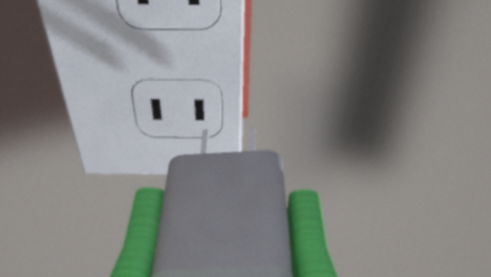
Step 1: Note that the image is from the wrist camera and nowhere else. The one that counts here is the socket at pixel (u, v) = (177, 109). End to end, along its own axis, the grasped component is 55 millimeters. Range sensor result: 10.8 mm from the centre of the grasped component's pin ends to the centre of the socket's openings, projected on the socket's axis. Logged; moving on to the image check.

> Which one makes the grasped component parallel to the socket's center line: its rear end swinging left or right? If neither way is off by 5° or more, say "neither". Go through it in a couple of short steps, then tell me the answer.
Leading end at (229, 135)
30 mm back along its center line: (226, 217)
If it were straight, that would be at (226, 215)
The difference has a component of 0.6 px right
At about 4.22 px/mm, that's 0.6 / 4.22 = 0.1 mm
Its rear end leans asin(0.1 / 30) = 0° that way
Final answer: neither
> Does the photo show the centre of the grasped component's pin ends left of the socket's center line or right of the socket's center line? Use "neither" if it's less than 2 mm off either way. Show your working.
Leading end at (229, 135), socket at (177, 109)
Gap along the axis ≈ 10.8 mm
Pushed straight in, it lands at (229, 113)
Its miss has a component of 52.1 px right
Scale that way ≈ 3.39 px/mm
Offset = 52.1 / 3.39 = 15.4 mm
Final answer: right
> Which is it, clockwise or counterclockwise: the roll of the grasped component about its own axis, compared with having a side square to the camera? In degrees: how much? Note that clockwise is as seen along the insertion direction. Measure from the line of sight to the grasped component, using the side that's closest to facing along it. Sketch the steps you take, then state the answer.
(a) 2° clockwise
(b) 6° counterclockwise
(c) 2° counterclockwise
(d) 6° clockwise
Across its leading end, its midline runs from (204, 137) to (254, 134)
Square to the camera, that would run from (203, 135) to (254, 136)
So it's rolled about 6° counterclockwise
Final answer: b
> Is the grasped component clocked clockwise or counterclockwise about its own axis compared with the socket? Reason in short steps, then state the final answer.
Across its leading end, its midline runs from (204, 137) to (254, 134)
Matched to the socket, that would run from (203, 135) to (254, 136)
So it's rolled about 5° counterclockwise
Final answer: counterclockwise
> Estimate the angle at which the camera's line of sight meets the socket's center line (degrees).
36
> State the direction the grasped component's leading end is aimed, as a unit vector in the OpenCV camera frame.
[0.02, -0.71, 0.71]
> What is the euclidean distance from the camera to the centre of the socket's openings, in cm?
14.8 cm
